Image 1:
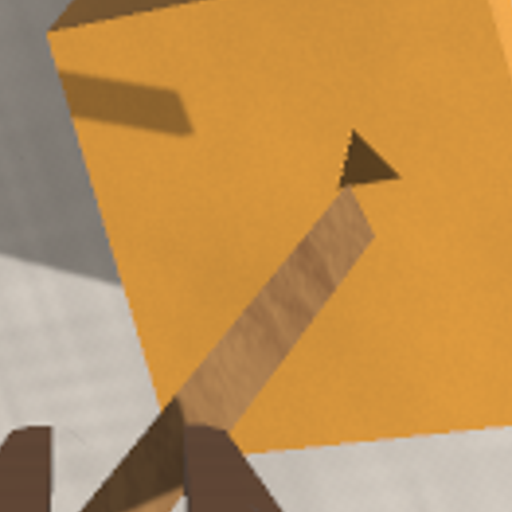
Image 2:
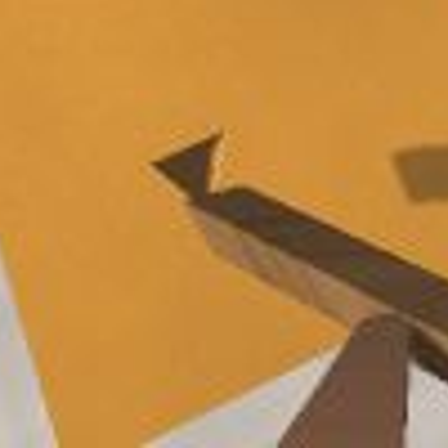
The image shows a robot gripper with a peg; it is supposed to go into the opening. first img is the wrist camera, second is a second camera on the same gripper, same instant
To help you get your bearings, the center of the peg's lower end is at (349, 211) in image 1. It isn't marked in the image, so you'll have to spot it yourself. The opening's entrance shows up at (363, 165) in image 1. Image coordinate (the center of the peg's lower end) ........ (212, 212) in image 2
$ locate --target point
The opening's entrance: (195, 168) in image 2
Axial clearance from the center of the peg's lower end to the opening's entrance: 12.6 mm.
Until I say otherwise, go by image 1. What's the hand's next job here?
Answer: Tilt the peg's tail end 18.8° right and 10.3° to the near side, pivoting on its tip. Turn it 17.4° counterclockwise, as seen from its tail end. Shift the peg 0.7 mm right. Then slide it straight in.

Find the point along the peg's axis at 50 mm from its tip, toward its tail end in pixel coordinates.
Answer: (131, 486)

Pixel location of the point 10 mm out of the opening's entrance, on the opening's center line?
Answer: (356, 202)

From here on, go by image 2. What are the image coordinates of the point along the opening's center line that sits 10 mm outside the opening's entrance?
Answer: (203, 203)

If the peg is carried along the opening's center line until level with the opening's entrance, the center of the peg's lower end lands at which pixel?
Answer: (201, 168)

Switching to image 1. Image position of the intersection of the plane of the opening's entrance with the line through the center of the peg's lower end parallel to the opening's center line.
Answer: (358, 164)

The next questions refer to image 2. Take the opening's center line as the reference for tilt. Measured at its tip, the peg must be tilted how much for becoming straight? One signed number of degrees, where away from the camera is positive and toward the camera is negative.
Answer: -1.5°

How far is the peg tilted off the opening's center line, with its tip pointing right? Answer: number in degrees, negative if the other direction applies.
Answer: -21.3

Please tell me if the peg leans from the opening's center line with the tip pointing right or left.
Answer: left
